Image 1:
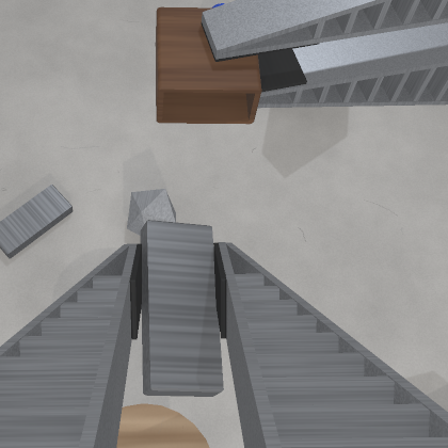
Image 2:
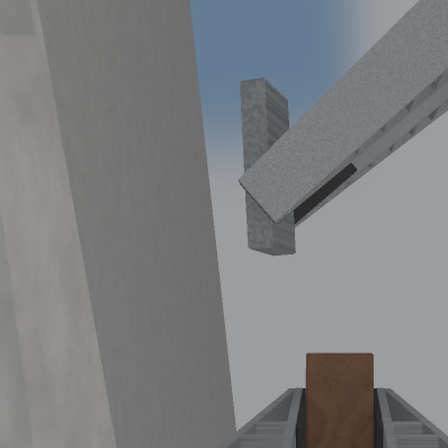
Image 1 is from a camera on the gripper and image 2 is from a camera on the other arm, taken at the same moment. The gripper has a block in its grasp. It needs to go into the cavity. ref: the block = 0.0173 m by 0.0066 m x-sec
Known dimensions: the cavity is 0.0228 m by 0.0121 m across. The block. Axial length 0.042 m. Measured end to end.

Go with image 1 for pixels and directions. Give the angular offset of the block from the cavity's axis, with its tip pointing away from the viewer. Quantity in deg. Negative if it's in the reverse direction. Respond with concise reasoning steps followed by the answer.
If it were straight, the block would be seen about 63° from end-on
It's seen about 66° from end-on
Its rear end leans 66 - 63 = 3° away from the viewer, so its tip points toward the viewer
Answer: -3

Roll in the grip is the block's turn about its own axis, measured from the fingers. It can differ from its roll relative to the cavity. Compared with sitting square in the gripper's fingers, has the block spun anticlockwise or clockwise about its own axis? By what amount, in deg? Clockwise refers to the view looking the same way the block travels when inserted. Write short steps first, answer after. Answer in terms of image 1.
Across its tip, its midline runs from x=145, y=224 to x=206, y=229
Square in the fingers, that would run from x=144, y=228 to x=207, y=225
So it's rolled about 18° clockwise
Answer: 18° clockwise

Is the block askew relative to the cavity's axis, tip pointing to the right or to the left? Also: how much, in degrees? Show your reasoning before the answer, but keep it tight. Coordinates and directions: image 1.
Tip at x=176, y=227
30 mm back along its center line: x=181, y=343
If it were straight, that would be at x=178, y=341
The difference has a component of 2.1 px to the right
At about 4.24 px/mm, that's 2.1 / 4.24 = 0.5 mm
Its rear end leans asin(0.5 / 30) = 1° that way, so its tip points to the left
Answer: 1° left

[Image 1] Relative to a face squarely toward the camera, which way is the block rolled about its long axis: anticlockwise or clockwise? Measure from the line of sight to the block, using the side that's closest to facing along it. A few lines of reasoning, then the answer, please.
Across its tip, its midline runs from x=145, y=224 to x=206, y=229
Square to the camera, that would run from x=144, y=228 to x=207, y=225
So it's rolled about 19° clockwise
Answer: clockwise

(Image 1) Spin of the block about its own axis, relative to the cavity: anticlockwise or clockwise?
clockwise

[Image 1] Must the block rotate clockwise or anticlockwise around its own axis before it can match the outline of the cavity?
anticlockwise

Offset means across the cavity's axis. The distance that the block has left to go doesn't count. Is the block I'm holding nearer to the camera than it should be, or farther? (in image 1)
It's farther than it should be.
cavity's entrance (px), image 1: x=207, y=107
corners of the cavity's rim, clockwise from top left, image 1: x=163, y=92, x=255, y=93, x=248, y=121, x=162, y=120
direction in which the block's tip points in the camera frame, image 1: [-0.03, -0.88, 0.48]
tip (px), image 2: x=272, y=251
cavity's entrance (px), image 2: x=339, y=352
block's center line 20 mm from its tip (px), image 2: x=268, y=173
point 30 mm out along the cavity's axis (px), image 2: x=339, y=229
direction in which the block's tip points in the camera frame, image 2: [0.05, 1.00, -0.02]
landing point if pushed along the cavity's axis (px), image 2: x=272, y=353
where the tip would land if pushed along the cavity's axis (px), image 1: x=173, y=143

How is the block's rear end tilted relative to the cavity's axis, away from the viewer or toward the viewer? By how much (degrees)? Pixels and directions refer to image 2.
1° toward

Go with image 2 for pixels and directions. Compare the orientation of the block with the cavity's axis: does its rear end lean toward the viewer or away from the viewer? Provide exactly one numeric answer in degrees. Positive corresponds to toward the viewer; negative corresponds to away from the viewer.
1
